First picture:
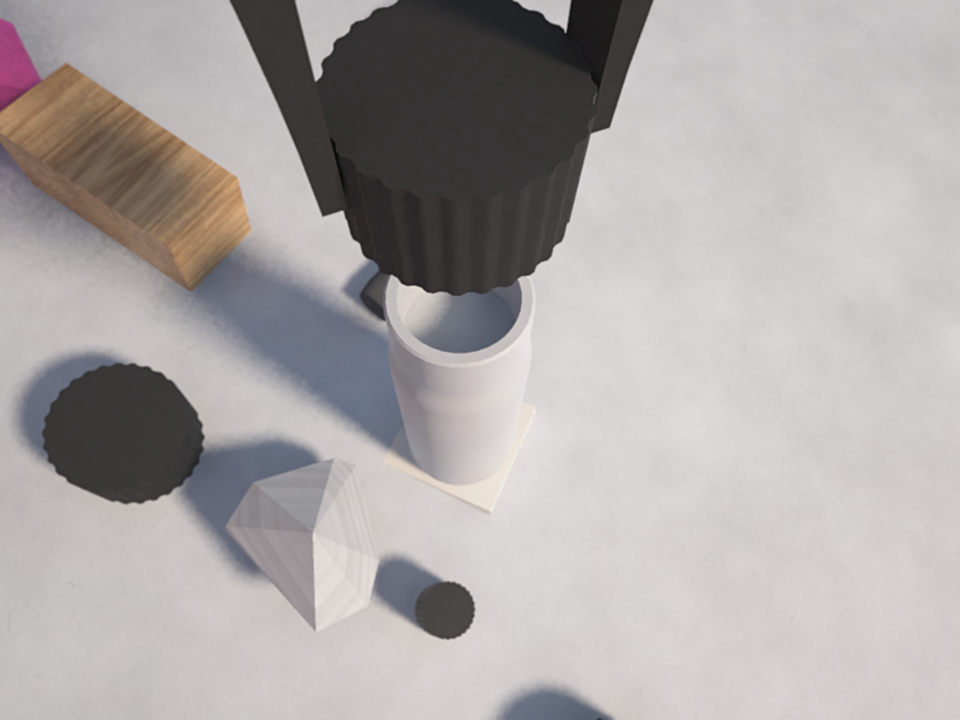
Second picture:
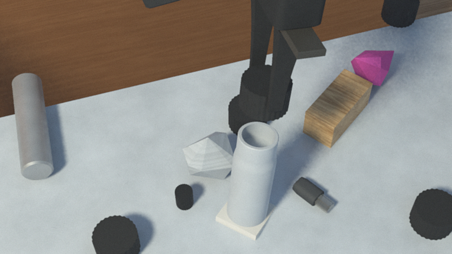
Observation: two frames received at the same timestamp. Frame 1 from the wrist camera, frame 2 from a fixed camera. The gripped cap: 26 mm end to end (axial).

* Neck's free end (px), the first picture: (459, 296)
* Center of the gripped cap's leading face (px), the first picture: (458, 197)
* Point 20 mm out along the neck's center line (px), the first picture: (459, 248)
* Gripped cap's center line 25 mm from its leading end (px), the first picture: (457, 90)
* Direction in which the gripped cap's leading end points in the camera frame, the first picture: [-0.02, 0.41, 0.91]
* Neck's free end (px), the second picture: (258, 135)
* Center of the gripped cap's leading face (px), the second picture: (263, 104)
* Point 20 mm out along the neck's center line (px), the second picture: (261, 118)
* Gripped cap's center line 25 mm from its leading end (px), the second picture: (267, 81)
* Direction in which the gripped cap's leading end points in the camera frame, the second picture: [-0.08, 0.72, 0.69]
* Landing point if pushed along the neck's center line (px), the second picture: (258, 135)
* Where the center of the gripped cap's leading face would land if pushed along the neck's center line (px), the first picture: (459, 296)
